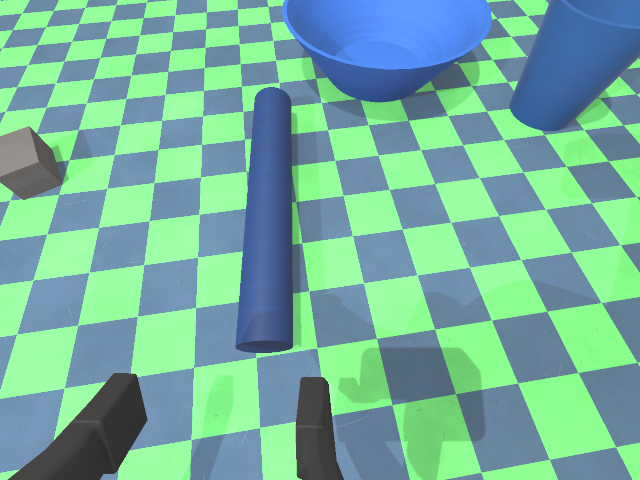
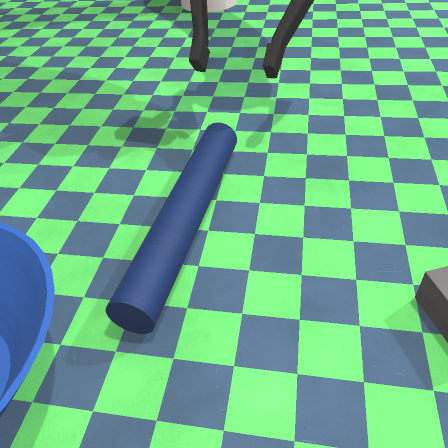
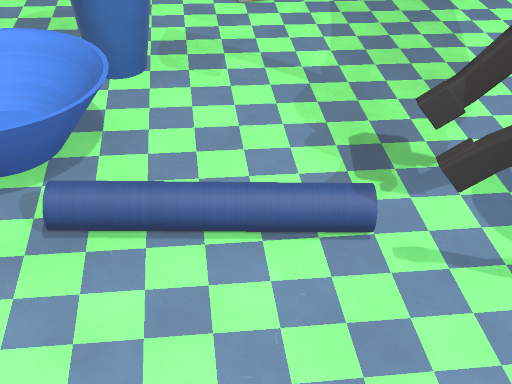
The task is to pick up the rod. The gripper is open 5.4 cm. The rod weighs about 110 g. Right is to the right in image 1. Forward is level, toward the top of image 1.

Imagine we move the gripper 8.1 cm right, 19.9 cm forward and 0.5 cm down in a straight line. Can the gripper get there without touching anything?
Yes.
